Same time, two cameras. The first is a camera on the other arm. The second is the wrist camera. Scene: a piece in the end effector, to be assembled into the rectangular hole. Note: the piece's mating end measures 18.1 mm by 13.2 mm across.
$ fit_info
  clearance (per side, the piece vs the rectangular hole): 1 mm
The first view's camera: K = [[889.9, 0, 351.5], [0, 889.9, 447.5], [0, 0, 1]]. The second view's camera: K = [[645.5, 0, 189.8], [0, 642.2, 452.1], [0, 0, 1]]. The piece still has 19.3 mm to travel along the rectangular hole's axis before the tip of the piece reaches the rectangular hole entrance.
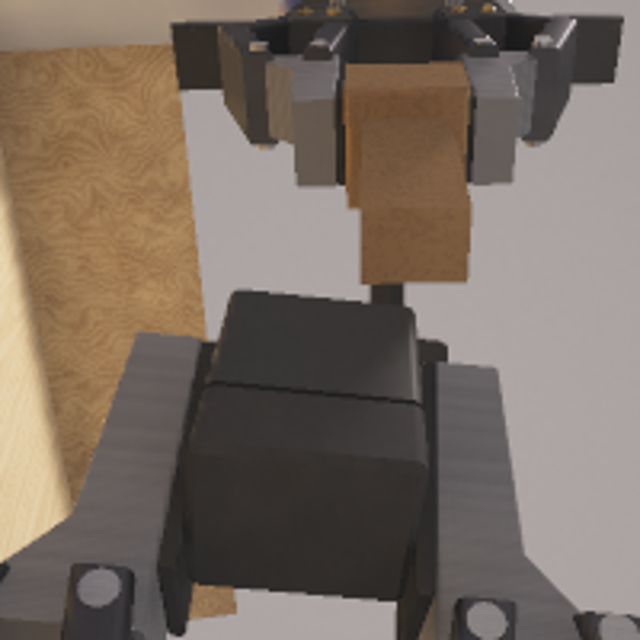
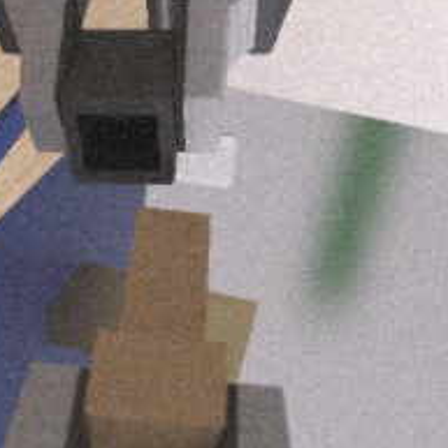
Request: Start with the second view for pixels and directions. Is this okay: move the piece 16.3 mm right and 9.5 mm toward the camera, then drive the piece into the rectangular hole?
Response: Not yet. That move goes the wrong way. Turn the piece 7 degrees counterclockwise, as seen from its rear end. Shift the piece 16.3 mm left and 9.5 mm toward the camera. Then slide it straight in.
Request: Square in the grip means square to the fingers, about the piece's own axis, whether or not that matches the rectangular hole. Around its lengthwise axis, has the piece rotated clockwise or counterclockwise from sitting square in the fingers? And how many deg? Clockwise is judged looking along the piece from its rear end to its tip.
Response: 0 degrees
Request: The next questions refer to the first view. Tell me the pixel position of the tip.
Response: (414, 247)
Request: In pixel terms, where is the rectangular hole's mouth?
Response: (317, 364)
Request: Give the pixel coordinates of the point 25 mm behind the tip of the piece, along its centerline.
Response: (409, 192)
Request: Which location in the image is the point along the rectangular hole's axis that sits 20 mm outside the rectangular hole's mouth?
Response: (323, 304)
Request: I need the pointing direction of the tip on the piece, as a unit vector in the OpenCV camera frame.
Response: [-0.02, 0.59, -0.81]
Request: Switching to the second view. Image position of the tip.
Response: (172, 232)
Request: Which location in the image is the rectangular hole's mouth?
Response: (119, 143)
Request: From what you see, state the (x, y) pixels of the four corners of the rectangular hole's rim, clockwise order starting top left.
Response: (76, 114), (157, 114), (160, 171), (85, 170)
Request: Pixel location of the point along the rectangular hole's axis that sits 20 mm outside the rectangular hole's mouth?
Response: (111, 189)
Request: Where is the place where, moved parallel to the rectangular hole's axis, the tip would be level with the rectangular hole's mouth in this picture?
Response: (176, 188)
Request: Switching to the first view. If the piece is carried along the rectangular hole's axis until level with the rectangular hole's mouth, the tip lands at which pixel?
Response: (420, 300)
